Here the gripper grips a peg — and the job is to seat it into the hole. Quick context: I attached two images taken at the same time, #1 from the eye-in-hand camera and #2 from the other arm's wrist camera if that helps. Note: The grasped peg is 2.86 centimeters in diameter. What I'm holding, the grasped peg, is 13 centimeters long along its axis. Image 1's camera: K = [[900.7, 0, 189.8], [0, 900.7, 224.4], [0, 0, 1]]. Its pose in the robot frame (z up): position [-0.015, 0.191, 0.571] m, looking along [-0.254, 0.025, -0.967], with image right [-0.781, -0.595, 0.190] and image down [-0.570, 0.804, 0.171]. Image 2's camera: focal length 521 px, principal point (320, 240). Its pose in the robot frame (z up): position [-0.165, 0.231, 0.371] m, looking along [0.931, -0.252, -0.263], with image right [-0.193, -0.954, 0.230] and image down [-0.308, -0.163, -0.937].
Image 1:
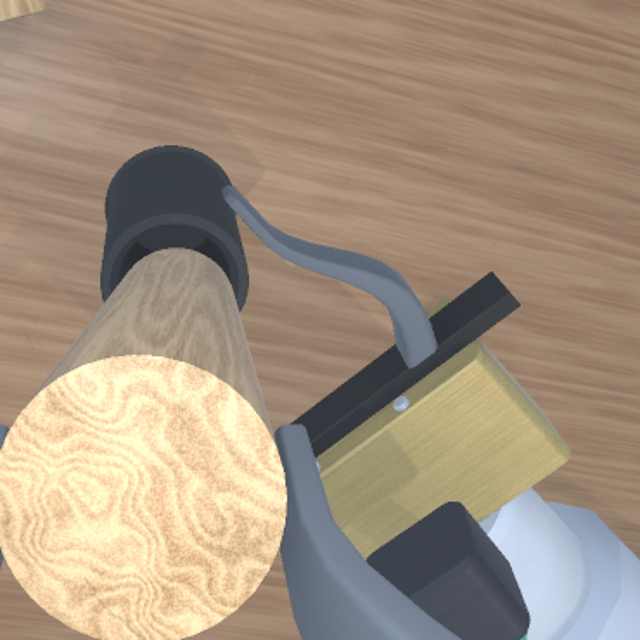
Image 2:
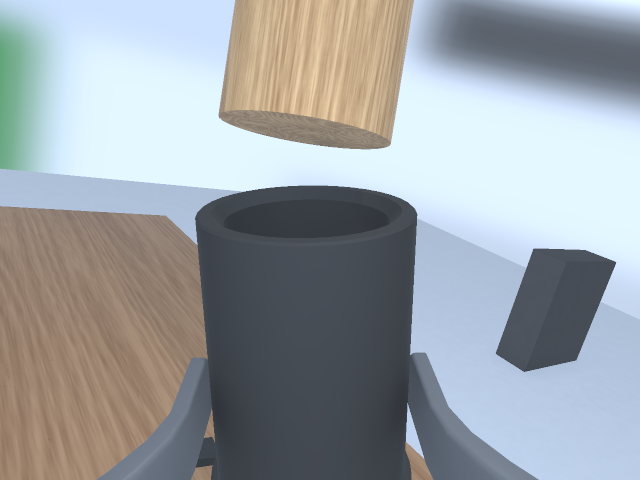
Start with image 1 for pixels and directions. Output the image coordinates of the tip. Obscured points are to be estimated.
(176, 307)

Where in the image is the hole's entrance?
(174, 284)

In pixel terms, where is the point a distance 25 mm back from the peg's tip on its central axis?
(172, 324)

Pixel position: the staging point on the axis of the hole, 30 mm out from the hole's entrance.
(178, 340)

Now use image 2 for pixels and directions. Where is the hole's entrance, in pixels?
(306, 208)

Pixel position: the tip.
(305, 132)

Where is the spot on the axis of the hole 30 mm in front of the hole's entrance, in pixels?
(303, 22)

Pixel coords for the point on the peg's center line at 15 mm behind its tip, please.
(319, 41)

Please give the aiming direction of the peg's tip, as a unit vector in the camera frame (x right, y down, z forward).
[-0.15, 0.99, 0.05]

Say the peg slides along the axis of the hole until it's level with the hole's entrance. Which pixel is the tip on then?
(306, 208)

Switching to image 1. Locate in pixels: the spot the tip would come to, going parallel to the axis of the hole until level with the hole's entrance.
(174, 284)

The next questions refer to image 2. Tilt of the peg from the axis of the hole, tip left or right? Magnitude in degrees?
10 deg left

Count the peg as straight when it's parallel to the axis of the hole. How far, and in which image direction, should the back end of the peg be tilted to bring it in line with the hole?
10° to the left

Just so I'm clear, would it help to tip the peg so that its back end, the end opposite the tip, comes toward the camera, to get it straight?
Yes

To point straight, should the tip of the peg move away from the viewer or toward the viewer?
away

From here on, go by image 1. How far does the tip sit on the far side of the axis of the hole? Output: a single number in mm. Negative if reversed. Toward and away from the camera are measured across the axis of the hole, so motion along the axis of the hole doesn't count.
0.0
